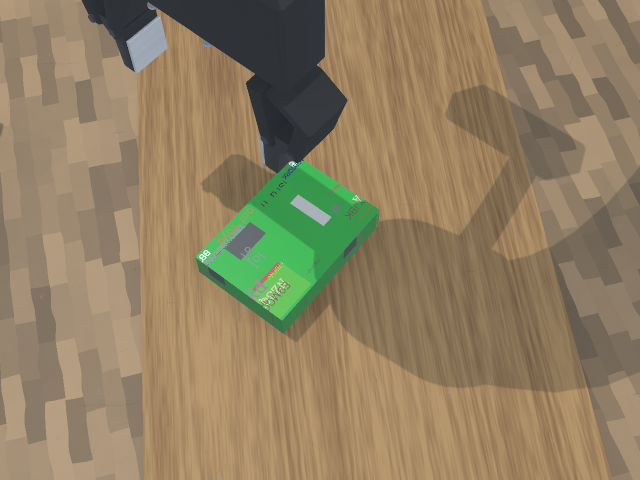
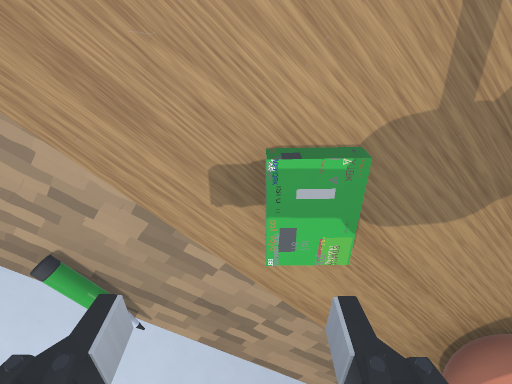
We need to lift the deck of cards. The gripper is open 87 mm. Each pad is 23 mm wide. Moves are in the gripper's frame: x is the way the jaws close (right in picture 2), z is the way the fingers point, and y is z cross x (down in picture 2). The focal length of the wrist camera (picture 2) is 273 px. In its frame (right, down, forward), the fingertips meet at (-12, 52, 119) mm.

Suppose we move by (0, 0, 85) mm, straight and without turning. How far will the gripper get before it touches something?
About 73 mm
